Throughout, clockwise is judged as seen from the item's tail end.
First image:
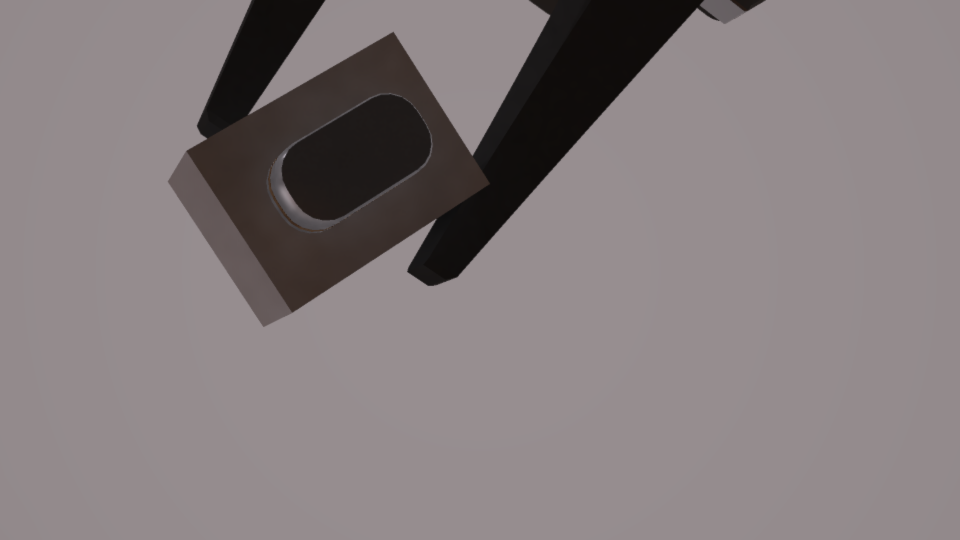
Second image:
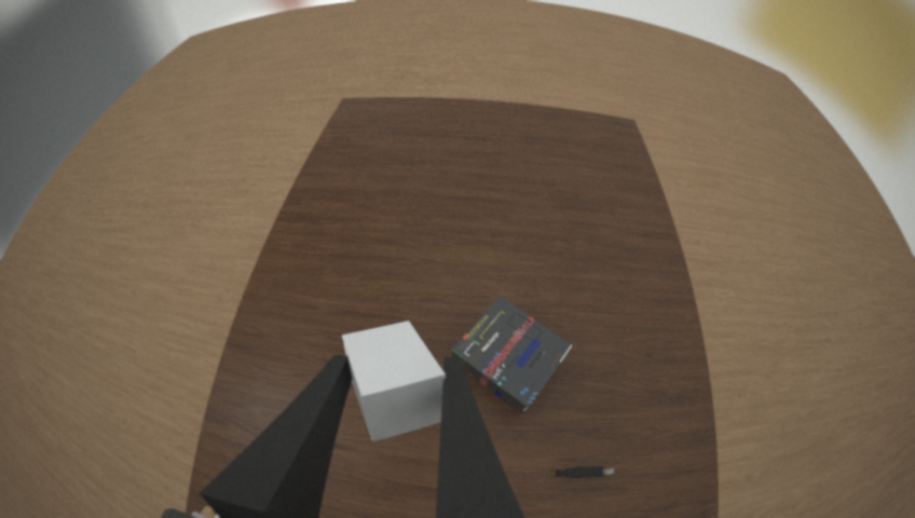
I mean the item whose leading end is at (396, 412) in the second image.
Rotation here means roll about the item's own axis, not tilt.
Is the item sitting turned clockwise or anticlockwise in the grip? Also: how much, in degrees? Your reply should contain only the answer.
24° anticlockwise
